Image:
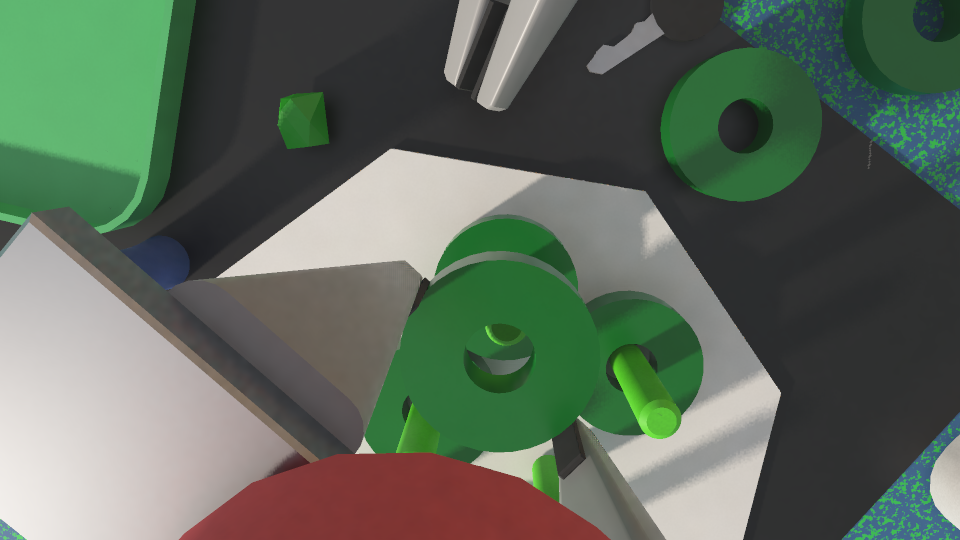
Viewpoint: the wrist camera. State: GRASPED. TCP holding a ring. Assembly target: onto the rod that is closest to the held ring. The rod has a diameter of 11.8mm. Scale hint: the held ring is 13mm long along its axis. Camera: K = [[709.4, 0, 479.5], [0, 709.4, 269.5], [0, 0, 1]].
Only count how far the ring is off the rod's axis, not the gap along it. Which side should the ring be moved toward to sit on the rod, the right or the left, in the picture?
right
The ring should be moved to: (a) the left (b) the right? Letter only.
b
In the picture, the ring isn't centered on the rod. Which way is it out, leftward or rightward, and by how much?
Leftward, 1.9 mm
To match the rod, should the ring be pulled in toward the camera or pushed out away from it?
Pulled in
